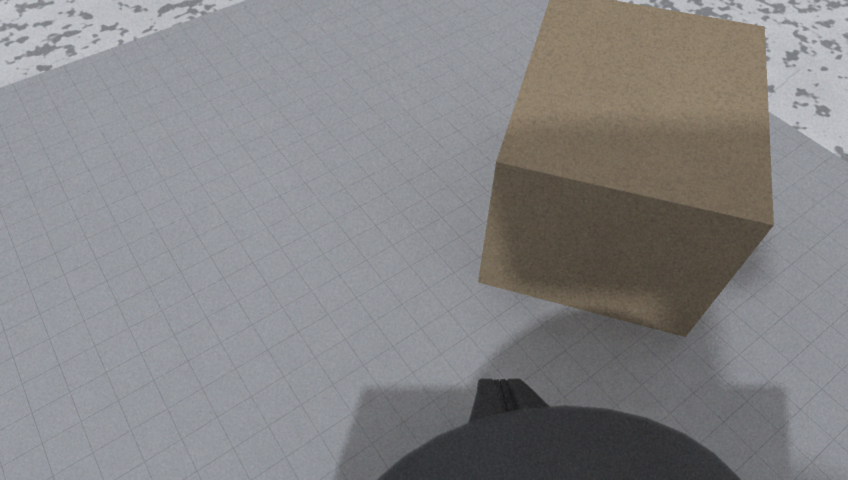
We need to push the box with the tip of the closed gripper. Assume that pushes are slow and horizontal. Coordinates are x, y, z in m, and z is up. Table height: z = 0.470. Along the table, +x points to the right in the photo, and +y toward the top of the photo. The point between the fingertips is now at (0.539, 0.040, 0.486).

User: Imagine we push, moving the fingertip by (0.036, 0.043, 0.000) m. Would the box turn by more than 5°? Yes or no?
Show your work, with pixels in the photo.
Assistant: The push goes from (499, 391) to (609, 252).
In the photo, it goes mostly up.
The center of mass is at (617, 158). Projected to the push's height, it's at (607, 182).
The push's line passes right of the center of mass.
Pushing up, right of the center of mass, turns it counterclockwise.
Answer: Yes
